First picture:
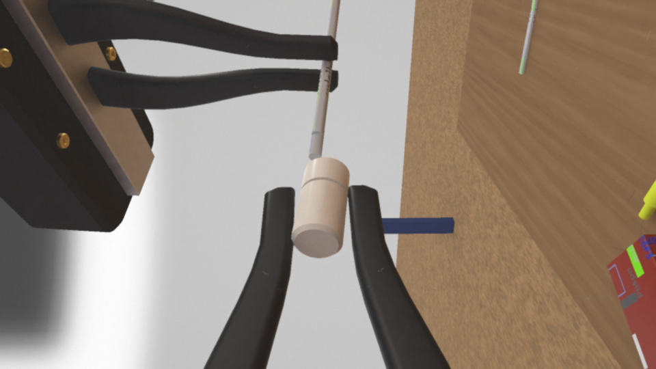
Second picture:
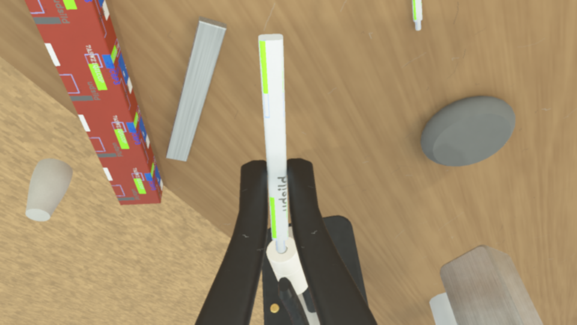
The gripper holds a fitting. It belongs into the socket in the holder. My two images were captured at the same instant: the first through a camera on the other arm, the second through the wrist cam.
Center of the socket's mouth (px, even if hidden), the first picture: (327, 173)
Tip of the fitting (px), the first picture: (314, 157)
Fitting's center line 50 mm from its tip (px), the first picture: (330, 40)
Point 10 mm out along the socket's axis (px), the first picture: (331, 149)
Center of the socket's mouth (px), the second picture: (282, 248)
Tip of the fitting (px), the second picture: (280, 249)
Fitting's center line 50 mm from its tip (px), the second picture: (275, 138)
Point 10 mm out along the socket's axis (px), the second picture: (275, 232)
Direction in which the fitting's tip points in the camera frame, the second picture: [0.01, 0.72, 0.69]
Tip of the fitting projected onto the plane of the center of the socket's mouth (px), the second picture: (284, 258)
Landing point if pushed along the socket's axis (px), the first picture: (312, 171)
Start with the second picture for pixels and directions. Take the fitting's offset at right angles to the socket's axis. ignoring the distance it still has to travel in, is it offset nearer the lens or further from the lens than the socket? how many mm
nearer the lens, 4.0 mm
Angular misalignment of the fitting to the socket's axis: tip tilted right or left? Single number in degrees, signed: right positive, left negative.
-10.5
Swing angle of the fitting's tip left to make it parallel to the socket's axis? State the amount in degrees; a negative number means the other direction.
-10.5
